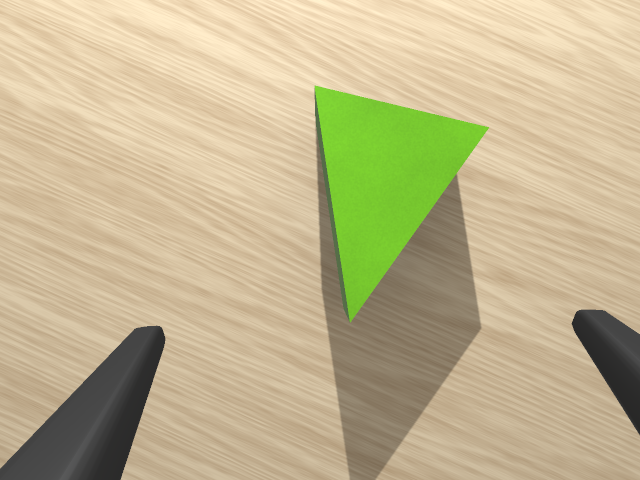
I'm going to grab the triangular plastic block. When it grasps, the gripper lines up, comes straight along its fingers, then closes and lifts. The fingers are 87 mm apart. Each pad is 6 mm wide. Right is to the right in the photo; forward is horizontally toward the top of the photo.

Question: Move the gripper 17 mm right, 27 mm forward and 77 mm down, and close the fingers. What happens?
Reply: It's held firmly, and lifts cleanly.

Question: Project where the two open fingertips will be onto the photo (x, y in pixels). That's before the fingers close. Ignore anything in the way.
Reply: (279, 229) and (501, 221)

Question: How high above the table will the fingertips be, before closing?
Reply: 13 mm

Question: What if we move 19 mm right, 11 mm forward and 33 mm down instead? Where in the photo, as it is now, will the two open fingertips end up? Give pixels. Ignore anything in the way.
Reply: (272, 275) and (571, 263)

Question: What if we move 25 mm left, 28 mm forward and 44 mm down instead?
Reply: (137, 220) and (412, 210)

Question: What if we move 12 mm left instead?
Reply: (107, 333) and (517, 318)

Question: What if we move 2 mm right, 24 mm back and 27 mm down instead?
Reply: (204, 405) and (524, 393)

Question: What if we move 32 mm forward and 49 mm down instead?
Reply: (218, 210) and (482, 200)
